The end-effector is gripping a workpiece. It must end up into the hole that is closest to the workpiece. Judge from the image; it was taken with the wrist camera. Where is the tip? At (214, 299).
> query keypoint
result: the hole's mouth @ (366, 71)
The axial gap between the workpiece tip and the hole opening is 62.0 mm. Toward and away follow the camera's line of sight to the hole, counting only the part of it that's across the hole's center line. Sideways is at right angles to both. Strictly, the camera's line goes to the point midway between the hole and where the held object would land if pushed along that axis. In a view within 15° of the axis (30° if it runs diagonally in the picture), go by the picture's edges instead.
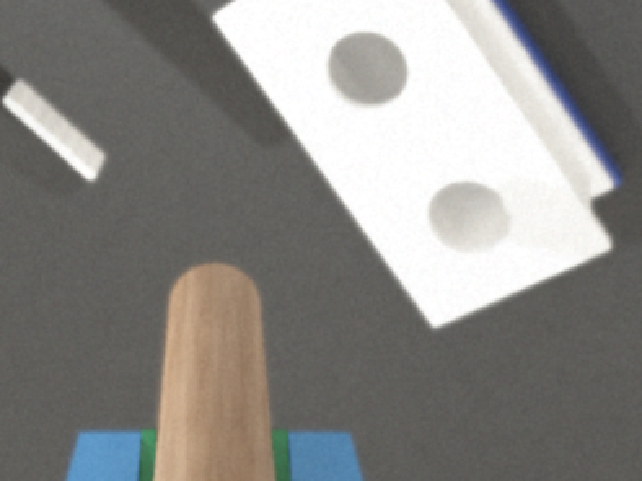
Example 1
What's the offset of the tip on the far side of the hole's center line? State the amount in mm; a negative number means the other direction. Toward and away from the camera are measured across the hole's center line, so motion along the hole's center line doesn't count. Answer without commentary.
+10.2

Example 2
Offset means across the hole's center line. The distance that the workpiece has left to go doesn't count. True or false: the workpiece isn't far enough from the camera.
False

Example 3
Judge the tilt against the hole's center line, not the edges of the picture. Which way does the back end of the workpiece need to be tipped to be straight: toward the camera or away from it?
The back end needs to be tipped away from the camera.

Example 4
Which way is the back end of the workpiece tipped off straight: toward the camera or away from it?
The back end is tipped toward the camera.

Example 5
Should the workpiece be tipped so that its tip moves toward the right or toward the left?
Its tip should move toward the right.

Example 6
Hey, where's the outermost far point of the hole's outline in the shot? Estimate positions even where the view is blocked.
(346, 104)

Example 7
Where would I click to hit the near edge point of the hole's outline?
(386, 36)

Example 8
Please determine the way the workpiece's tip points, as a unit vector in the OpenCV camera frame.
[0.00, -0.29, 0.96]

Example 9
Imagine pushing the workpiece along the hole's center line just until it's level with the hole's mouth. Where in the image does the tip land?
(327, 112)

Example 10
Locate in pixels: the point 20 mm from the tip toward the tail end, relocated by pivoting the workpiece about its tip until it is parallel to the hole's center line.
(157, 395)
